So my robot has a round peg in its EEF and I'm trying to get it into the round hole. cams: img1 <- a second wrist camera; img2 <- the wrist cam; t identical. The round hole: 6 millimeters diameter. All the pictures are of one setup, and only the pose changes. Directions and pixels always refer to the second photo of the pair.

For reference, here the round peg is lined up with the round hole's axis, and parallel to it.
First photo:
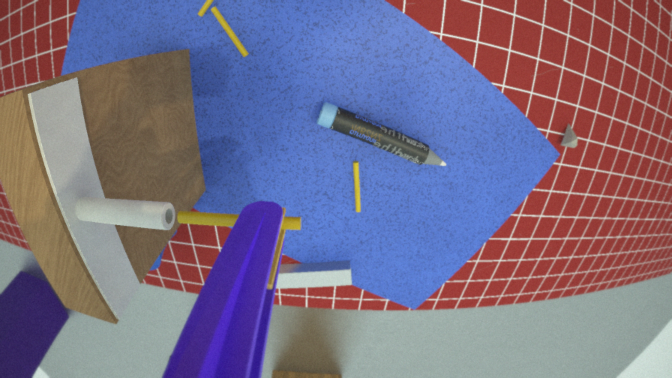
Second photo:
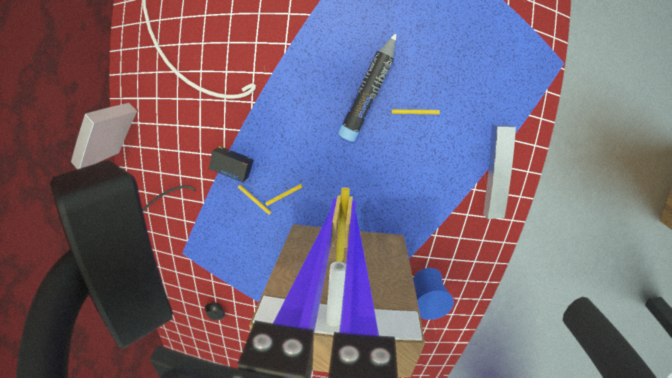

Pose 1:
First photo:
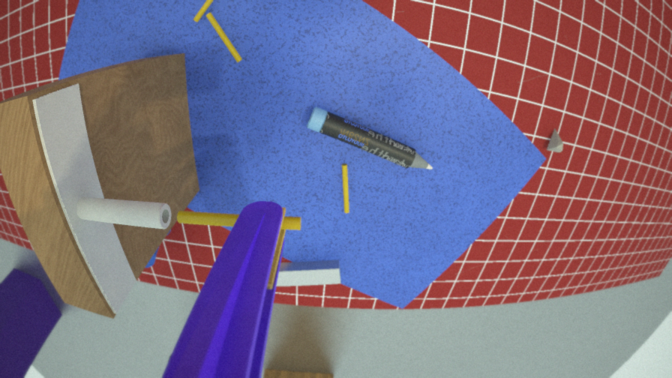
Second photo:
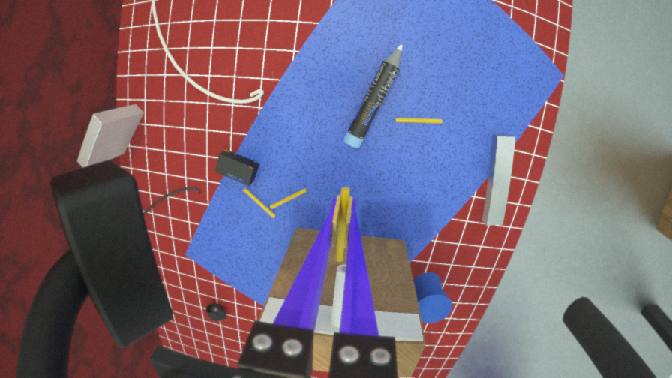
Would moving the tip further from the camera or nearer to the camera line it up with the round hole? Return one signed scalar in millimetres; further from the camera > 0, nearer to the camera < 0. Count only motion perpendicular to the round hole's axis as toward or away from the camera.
6.3

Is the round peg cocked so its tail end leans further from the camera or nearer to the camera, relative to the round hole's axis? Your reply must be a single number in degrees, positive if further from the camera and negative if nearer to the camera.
-1

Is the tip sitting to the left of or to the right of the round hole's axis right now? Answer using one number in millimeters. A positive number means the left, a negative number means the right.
4.6

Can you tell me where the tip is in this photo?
[339, 259]

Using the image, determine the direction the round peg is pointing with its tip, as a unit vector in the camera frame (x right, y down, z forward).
[-0.07, 0.93, 0.37]

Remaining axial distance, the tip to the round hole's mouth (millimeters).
11.2 mm

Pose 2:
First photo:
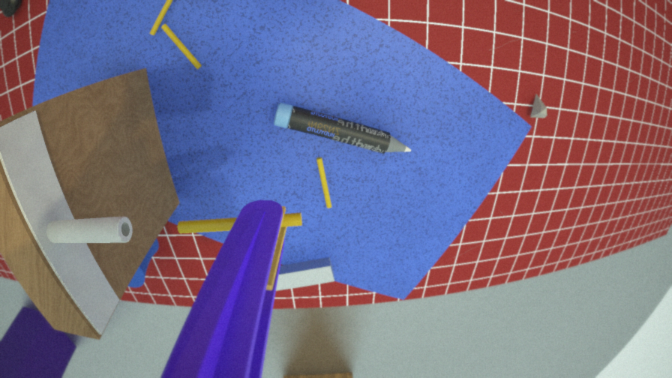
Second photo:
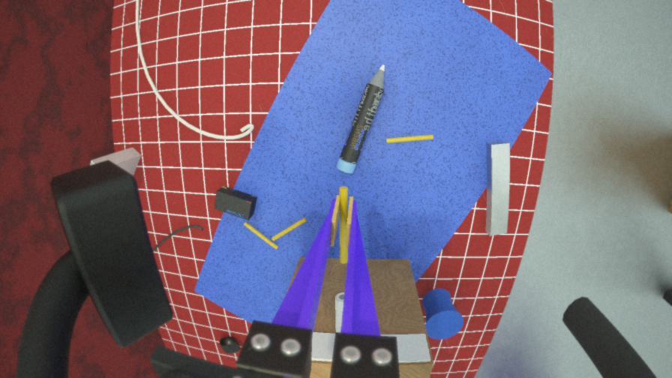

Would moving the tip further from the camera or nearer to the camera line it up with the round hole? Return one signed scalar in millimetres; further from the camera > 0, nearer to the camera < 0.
0.0

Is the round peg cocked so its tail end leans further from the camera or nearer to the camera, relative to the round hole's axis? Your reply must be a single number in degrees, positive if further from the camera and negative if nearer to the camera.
0

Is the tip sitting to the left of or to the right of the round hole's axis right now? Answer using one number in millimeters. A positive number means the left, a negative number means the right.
-0.3

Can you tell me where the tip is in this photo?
[343, 261]

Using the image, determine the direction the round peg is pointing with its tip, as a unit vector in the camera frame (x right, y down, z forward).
[0.02, 0.96, 0.30]

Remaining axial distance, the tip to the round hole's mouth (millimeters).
27.7 mm

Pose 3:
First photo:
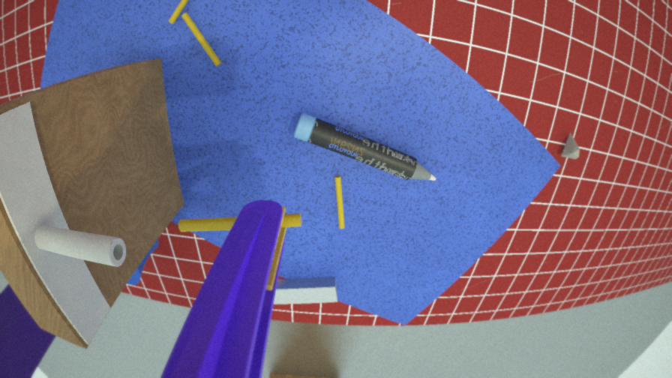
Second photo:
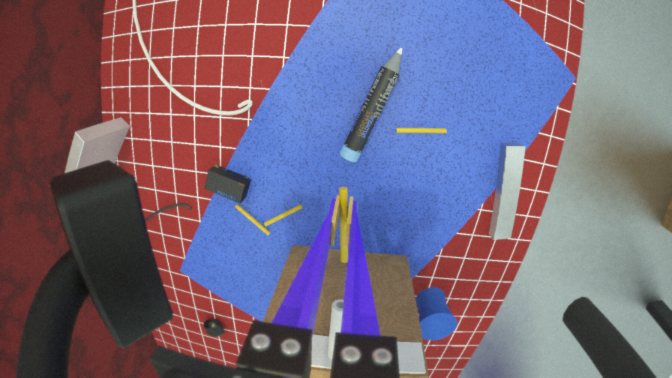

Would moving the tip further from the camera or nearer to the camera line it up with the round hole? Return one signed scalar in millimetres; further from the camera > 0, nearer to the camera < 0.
-19.0

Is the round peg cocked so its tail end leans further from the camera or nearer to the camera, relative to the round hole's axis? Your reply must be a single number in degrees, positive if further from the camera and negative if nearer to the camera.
2

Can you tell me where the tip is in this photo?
[344, 260]

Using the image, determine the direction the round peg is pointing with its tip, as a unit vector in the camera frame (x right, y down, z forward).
[0.02, 0.94, 0.34]

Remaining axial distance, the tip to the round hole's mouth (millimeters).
20.2 mm

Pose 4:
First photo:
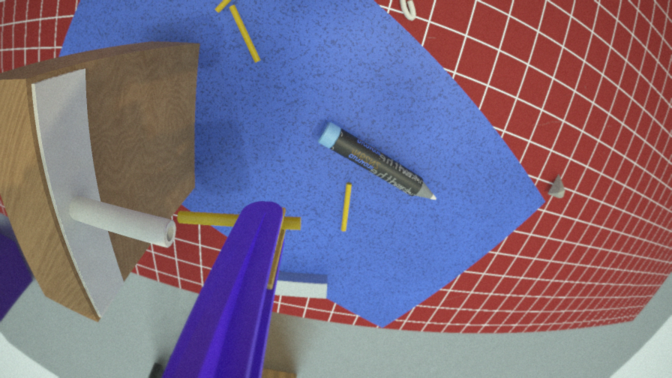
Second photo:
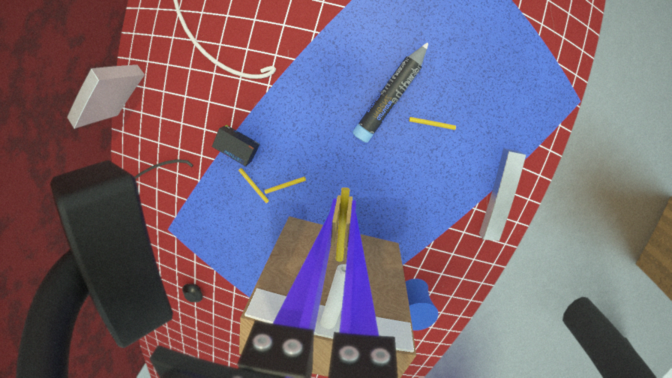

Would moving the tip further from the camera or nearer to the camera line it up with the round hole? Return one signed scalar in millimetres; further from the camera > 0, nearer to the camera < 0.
-4.7

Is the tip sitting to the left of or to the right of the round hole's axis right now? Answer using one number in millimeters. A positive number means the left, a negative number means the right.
5.6

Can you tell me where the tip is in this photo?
[339, 259]

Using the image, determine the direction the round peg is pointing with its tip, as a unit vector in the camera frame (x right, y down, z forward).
[-0.07, 0.92, 0.37]

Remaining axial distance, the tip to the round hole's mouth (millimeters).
2.5 mm
